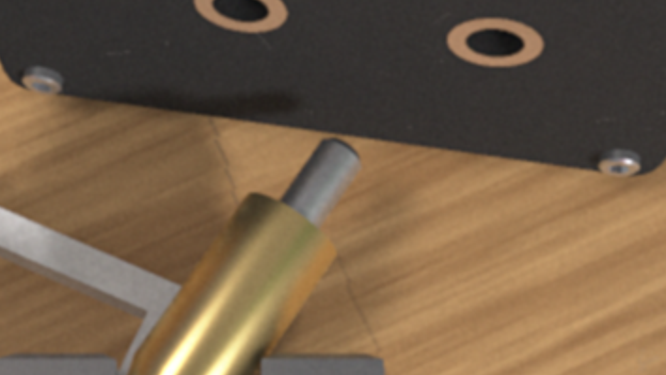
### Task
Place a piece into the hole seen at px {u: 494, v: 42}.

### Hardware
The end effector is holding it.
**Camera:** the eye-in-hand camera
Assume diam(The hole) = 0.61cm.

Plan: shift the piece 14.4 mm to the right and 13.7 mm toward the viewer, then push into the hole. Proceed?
Not yet. Tilt the piece's rear end 25° to the right, pivoting on its tip. Then make that move, and slide it straight in.
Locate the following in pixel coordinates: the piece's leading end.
(344, 148)
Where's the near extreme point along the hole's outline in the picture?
(498, 28)
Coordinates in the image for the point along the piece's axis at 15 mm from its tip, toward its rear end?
(270, 255)
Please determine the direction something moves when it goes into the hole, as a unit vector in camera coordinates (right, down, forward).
[0.15, -0.96, 0.24]
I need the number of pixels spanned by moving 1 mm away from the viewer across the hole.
4.9
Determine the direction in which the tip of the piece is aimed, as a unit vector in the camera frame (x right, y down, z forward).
[0.56, -0.81, 0.18]
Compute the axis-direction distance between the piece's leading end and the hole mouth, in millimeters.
7.5
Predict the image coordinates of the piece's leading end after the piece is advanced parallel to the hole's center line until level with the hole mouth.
(353, 87)
